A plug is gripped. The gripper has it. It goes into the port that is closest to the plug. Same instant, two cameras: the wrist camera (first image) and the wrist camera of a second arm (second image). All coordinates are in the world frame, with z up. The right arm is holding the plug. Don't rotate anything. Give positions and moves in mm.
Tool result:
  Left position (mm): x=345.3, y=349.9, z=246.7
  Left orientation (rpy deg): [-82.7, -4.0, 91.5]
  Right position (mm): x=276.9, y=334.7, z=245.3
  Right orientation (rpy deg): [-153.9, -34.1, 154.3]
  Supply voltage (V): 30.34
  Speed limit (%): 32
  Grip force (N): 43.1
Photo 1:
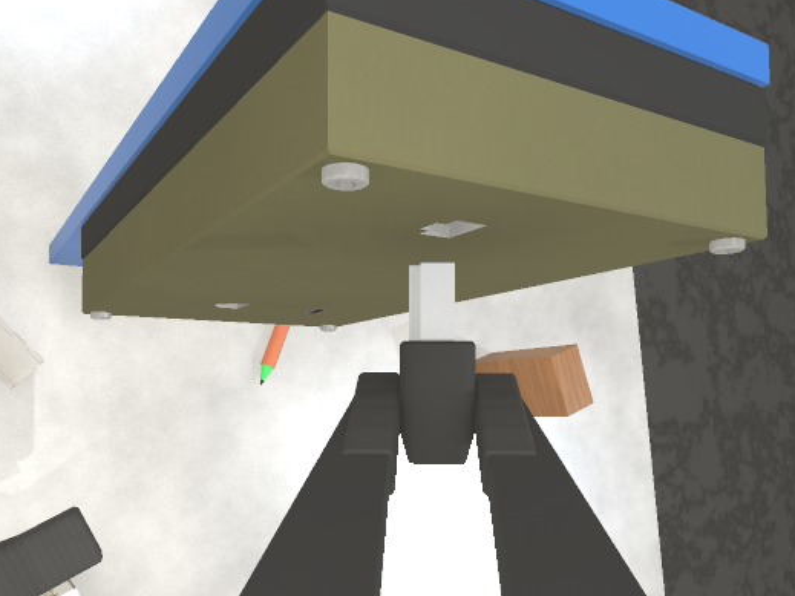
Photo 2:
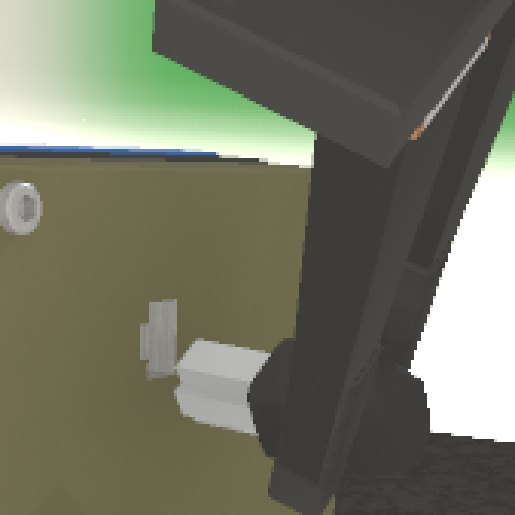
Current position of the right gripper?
x=276.9, y=334.7, z=245.3

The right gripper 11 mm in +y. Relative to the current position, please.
x=0.0, y=11.0, z=0.0
